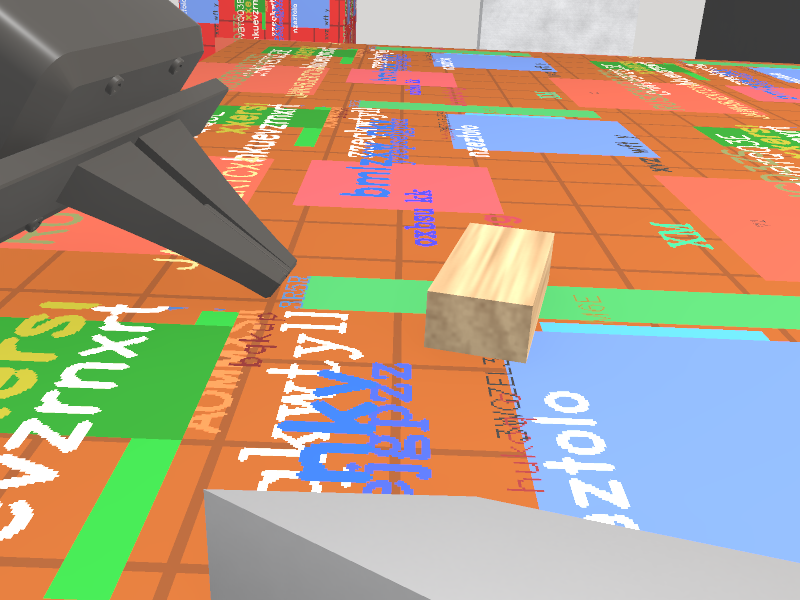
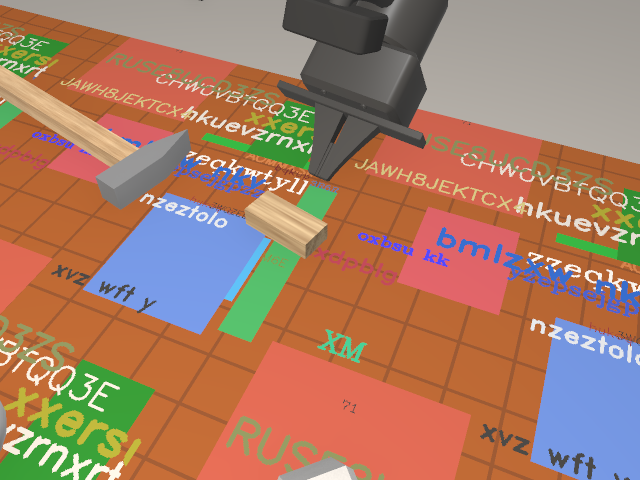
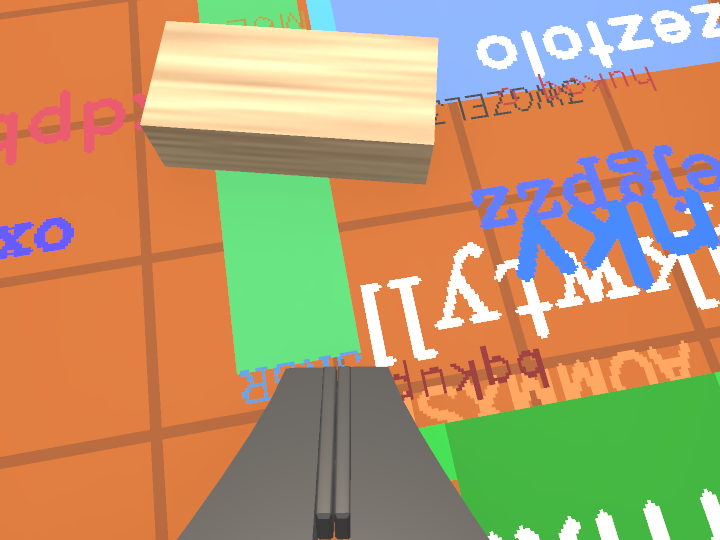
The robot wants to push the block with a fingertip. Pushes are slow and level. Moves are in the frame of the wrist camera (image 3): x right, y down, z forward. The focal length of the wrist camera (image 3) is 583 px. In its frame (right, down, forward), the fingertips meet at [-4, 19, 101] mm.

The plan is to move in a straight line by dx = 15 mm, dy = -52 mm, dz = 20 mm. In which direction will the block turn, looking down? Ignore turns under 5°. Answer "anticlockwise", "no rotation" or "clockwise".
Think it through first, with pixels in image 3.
The push goes from [337, 376] to [414, 108].
In image 3, it goes mostly up.
The center of mass is at [297, 104]. Projected to the push's height, it's at [298, 108].
The push's line passes right of the center of mass.
Pushing up, right of the center of mass, turns it counterclockwise.
Answer: anticlockwise

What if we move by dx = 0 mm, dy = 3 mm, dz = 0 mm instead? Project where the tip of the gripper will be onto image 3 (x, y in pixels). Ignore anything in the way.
[337, 391]

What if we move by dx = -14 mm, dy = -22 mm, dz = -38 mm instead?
[195, 241]
